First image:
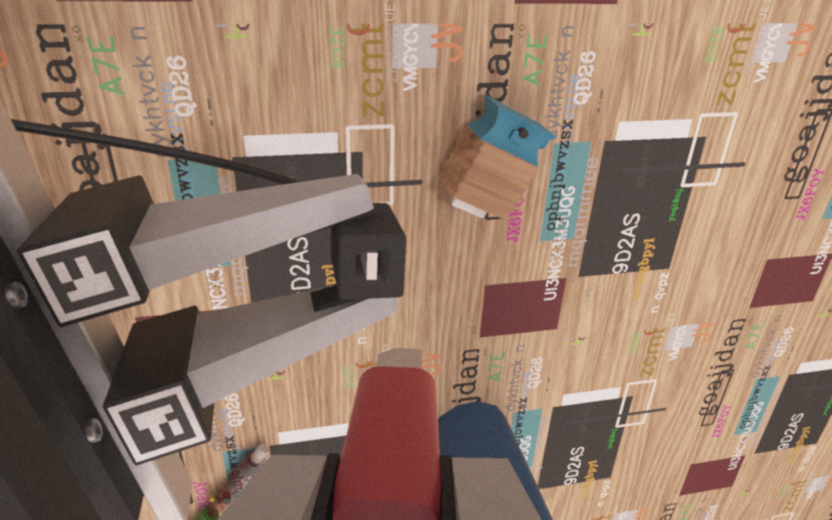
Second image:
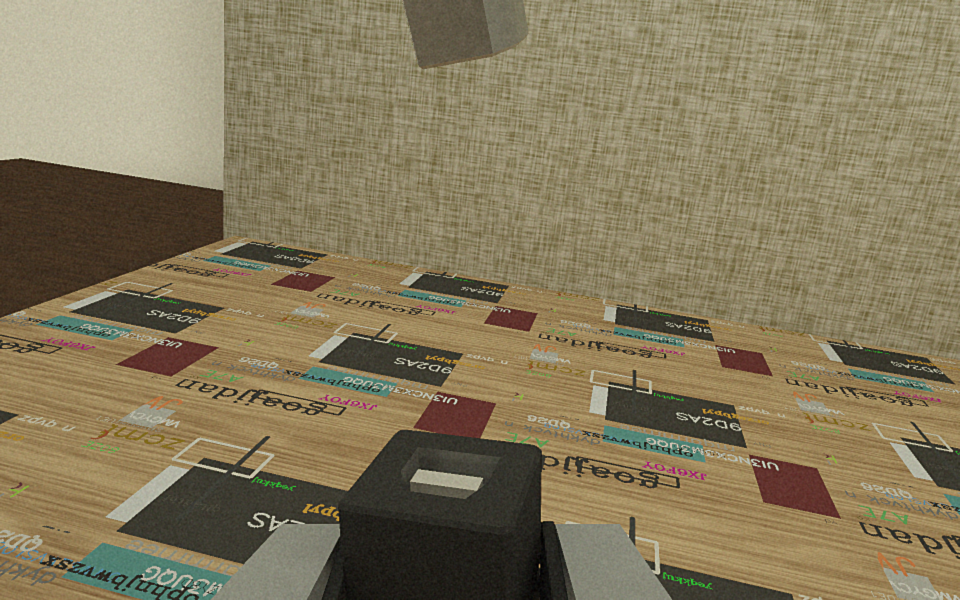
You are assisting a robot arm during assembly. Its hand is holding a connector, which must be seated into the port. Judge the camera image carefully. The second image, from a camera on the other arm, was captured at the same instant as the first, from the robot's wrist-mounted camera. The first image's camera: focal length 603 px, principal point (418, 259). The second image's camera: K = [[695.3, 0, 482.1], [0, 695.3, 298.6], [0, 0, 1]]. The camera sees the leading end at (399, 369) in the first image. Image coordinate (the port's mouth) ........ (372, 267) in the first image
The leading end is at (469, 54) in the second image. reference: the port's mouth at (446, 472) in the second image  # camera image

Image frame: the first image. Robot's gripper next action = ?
Tilt the connector's tail end 9.3 degrees right and 12.0 degrees to the far side, pivoting on its leading end. Shift the connector 1.3 mm right and 2.7 mm to the near side. Then slide it straight in.
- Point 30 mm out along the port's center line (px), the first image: (396, 335)
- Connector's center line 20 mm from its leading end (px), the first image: (394, 431)
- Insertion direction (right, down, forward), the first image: [-0.21, -0.38, 0.90]
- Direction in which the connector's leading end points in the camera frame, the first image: [0.01, -0.24, 0.97]
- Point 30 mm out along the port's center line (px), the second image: (436, 139)
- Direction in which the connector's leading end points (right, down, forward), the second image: [0.21, 0.87, 0.44]
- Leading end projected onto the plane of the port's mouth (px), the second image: (475, 478)
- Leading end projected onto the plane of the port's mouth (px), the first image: (370, 280)
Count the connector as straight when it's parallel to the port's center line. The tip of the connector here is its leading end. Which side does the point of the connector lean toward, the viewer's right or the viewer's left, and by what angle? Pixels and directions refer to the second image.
The viewer's right, 11.7°
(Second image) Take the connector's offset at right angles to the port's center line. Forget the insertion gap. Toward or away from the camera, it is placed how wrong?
Too much toward the camera
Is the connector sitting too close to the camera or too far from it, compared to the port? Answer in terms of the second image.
Too close
